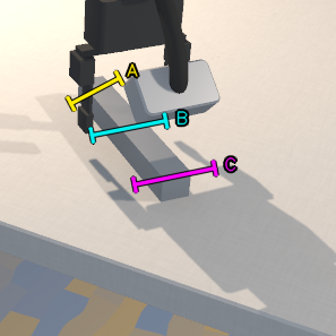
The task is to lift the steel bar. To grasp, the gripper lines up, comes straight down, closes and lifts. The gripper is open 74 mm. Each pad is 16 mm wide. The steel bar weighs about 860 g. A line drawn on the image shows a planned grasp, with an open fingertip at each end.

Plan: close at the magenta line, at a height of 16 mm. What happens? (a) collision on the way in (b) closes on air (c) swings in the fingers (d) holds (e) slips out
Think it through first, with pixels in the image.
Open fingertips: (134, 184) and (214, 168)
Way in: clear.
The fingers overlap it by 8 mm from their tips.
Width at the pads: 26 mm
Once gripped, the pads press on it head-on.
Weight: about 860 g
Center of mass: (129, 133), 82 mm horizontally from the middle of where it's gripped
That's more twist than the pads can resist.
Answer: c
